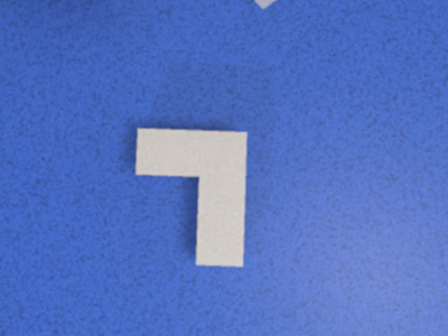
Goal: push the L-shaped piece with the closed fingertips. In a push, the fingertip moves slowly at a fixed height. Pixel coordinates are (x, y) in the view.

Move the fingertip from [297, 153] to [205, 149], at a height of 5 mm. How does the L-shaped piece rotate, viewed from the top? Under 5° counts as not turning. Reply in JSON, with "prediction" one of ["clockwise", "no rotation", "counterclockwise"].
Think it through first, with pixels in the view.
In the view, it goes mostly left.
The center of mass is at [204, 182].
The push's line passes above the center of mass.
Pushing left, above the center of mass, turns it counterclockwise.
Answer: {"prediction": "counterclockwise"}
